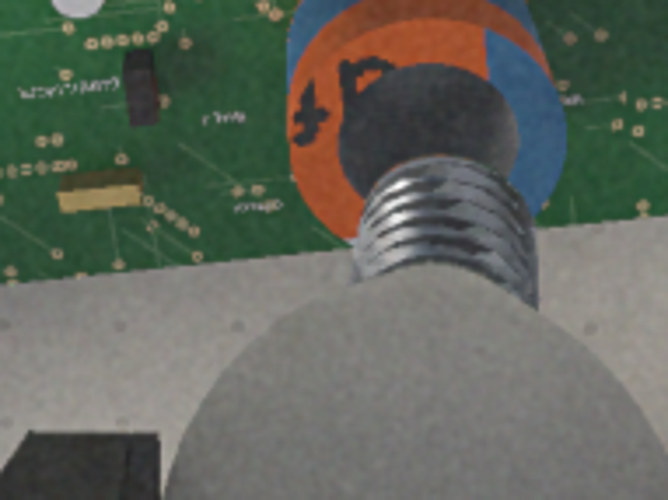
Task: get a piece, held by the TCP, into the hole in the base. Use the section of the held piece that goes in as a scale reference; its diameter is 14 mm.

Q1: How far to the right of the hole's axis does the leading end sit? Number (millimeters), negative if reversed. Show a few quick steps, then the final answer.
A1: Leading end at (447, 227), hole at (428, 143)
Gap along the axis ≈ 10.5 mm
Pushed straight in, it lands at (433, 150)
Its miss has a component of 3.8 px to the right
Scale that way ≈ 11.8 px/mm
Offset = 3.8 / 11.8 = 0.3 mm
Answer: 0.3

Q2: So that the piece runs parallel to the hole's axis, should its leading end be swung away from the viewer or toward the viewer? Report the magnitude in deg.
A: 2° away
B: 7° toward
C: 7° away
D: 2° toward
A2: D

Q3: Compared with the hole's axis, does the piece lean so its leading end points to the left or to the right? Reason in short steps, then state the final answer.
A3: Leading end at (447, 227)
20 mm back along its center line: (434, 415)
If it were straight, that would be at (484, 419)
The difference has a component of 48.5 px to the left
At about 15.27 px/mm, that's 48.5 / 15.27 = 3.2 mm
Its back end leans asin(3.2 / 20) = 9° that way, so its leading end points to the right
Answer: right
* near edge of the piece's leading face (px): (434, 152)
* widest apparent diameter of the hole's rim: 181 px
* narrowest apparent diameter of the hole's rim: 158 px
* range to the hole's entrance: 13.5 cm
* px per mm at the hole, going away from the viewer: 10.3
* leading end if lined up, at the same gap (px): (442, 220)
